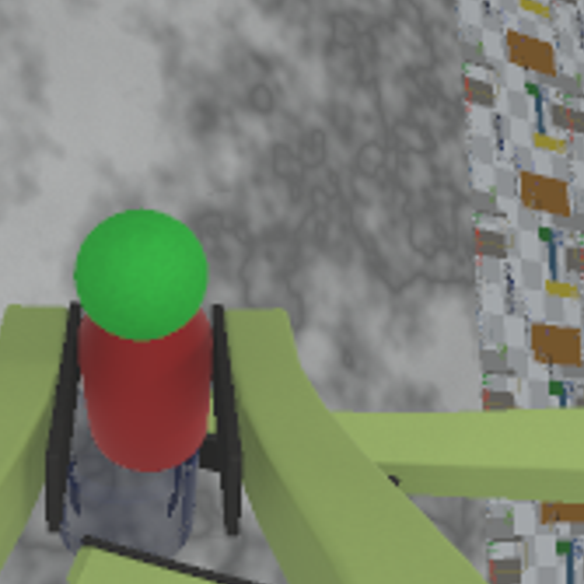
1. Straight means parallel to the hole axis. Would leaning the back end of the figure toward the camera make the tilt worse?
Yes
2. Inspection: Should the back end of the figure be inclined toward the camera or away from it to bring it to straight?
The back end should be inclined 10° away from the camera.
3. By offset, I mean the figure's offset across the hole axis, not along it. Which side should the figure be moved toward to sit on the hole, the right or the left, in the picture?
left
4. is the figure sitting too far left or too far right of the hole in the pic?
too far right
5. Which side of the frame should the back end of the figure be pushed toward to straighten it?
Right
